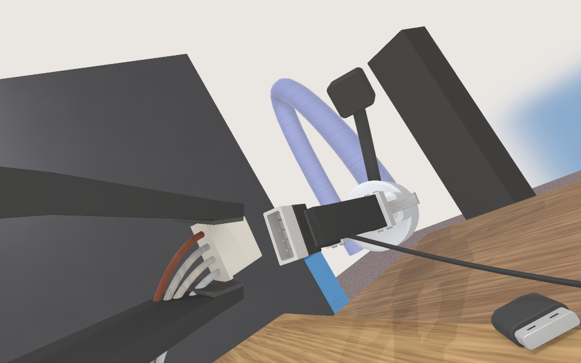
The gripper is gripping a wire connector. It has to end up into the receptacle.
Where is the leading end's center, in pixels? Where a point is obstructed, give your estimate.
(245, 233)

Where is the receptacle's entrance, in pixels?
(280, 235)

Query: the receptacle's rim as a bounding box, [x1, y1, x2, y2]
[266, 210, 294, 261]

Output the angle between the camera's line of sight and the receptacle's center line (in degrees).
34

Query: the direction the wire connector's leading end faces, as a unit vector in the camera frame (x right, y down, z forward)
[0.45, -0.17, 0.88]

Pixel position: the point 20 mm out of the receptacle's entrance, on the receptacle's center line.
(259, 240)

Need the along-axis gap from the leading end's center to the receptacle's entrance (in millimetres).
27

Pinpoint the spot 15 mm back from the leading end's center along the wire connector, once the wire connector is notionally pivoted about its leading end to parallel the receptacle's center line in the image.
(225, 237)

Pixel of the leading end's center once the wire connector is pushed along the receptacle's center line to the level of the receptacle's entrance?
(275, 228)

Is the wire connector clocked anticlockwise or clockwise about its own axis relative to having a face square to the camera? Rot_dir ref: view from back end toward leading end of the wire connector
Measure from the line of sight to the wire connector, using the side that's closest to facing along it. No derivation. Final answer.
clockwise

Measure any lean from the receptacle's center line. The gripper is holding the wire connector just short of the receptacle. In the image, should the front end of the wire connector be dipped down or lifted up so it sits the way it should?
down

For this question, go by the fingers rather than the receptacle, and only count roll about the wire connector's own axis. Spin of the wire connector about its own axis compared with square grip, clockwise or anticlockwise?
anticlockwise

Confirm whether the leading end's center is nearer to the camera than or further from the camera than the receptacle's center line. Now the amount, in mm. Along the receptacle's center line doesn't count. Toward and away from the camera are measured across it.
2 mm further

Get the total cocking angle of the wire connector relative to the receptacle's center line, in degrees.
11
